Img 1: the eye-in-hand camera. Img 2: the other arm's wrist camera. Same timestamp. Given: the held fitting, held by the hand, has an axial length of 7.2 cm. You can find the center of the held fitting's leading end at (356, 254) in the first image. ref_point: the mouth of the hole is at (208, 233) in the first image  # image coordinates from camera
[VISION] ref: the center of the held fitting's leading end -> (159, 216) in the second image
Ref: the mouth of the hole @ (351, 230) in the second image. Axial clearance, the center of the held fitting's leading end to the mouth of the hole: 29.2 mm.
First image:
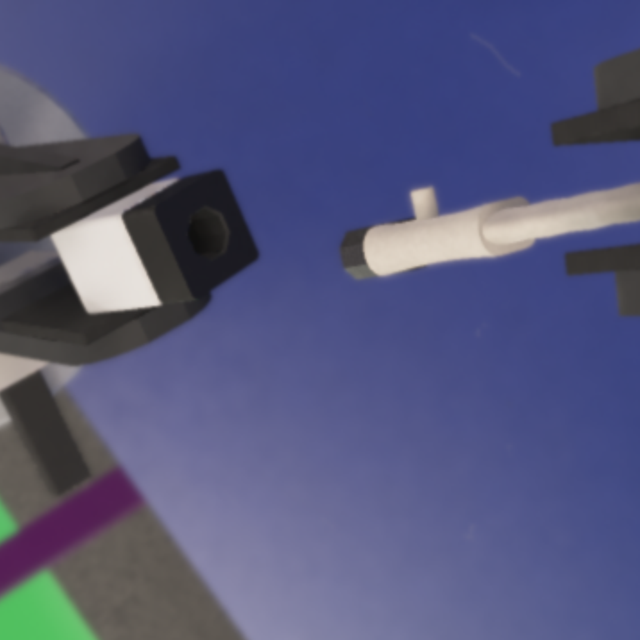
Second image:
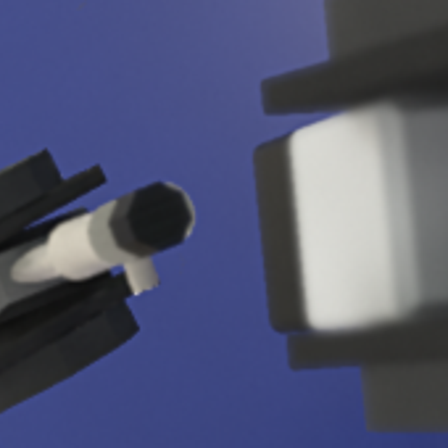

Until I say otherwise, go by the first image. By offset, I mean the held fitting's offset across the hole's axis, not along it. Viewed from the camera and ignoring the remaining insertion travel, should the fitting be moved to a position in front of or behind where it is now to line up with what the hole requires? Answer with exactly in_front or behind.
behind
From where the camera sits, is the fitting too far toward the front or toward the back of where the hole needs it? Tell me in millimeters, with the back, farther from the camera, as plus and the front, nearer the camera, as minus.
-3.8 mm
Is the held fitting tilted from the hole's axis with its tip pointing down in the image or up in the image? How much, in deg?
1 degree down
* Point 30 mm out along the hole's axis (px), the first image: (377, 202)
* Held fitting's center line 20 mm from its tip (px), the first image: (494, 228)
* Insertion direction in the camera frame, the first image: [-0.71, 0.07, 0.70]
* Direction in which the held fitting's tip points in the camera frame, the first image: [-0.71, 0.09, 0.70]
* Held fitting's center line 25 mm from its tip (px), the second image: (90, 244)
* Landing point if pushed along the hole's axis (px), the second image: (273, 181)
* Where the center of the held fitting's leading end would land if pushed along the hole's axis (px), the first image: (193, 278)
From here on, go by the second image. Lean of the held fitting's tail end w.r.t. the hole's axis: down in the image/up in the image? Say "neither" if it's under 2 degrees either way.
neither
